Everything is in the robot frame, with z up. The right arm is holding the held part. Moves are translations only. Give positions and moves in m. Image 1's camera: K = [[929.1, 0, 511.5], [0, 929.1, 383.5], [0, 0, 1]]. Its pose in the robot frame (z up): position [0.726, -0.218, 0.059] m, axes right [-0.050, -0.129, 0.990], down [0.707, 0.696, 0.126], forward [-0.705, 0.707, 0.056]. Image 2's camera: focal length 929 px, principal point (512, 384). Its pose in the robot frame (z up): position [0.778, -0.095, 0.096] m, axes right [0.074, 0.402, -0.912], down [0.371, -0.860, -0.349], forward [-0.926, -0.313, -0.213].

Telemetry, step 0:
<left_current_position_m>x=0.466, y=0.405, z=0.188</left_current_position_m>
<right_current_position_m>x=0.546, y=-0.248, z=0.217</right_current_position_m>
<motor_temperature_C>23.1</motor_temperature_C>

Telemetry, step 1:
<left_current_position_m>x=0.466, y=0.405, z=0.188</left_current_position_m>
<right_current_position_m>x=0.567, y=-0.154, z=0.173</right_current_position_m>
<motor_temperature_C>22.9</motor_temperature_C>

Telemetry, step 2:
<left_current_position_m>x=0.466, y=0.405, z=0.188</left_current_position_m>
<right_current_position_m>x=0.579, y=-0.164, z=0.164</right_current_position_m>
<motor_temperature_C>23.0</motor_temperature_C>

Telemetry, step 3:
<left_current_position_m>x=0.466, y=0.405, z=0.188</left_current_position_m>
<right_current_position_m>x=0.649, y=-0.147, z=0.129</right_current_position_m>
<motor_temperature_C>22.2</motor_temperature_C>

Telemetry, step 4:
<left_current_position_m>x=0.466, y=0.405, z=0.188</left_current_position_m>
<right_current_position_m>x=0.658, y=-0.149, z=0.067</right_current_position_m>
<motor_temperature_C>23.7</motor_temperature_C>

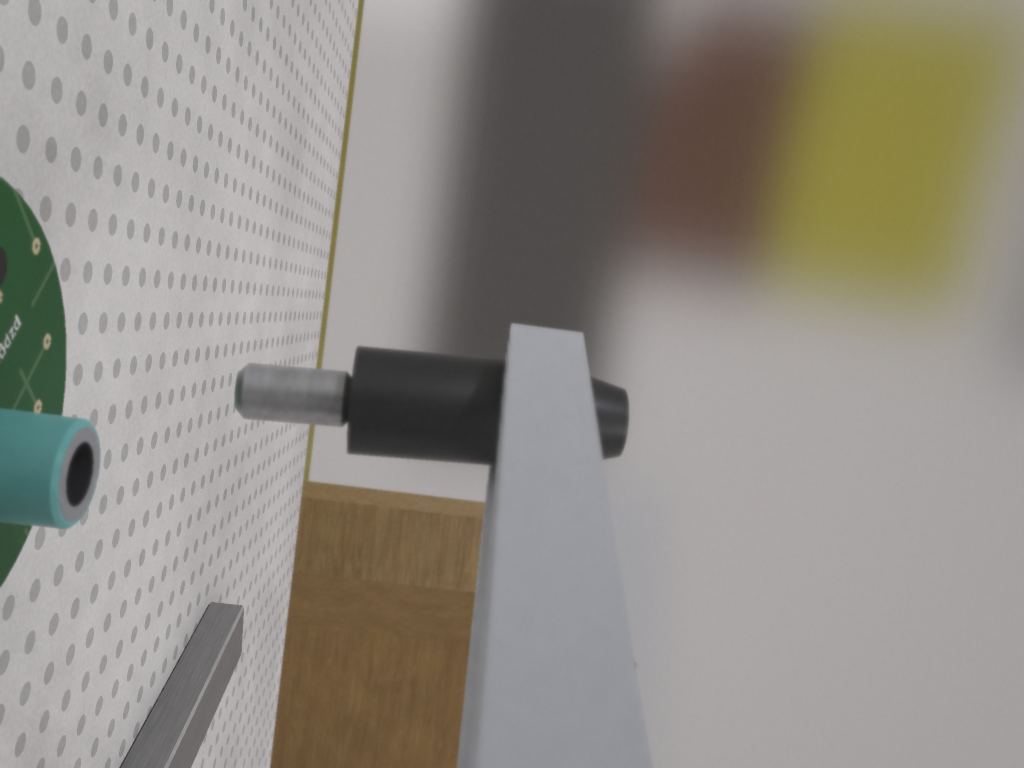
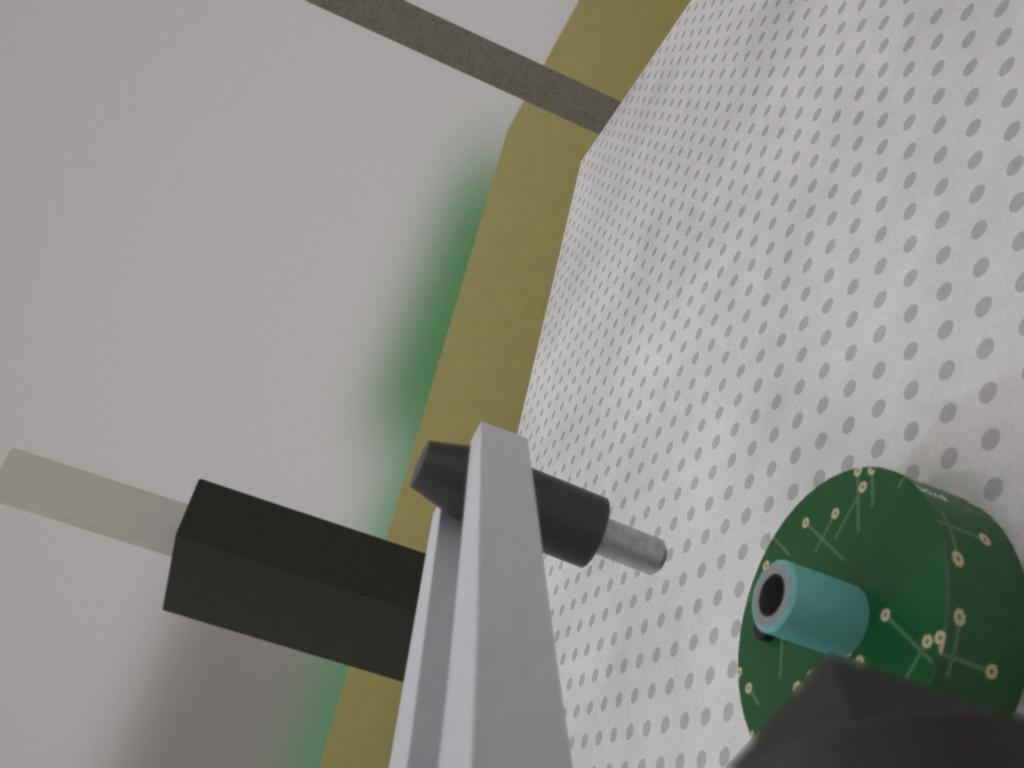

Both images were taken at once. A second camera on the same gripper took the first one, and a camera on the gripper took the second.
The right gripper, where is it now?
x=0.658, y=-0.149, z=0.067

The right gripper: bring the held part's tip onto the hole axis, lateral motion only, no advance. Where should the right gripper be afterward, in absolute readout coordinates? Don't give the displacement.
x=0.667, y=-0.144, z=0.067

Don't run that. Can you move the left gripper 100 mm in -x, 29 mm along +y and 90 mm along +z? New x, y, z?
x=0.366, y=0.434, z=0.278

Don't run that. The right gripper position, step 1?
x=0.567, y=-0.154, z=0.173
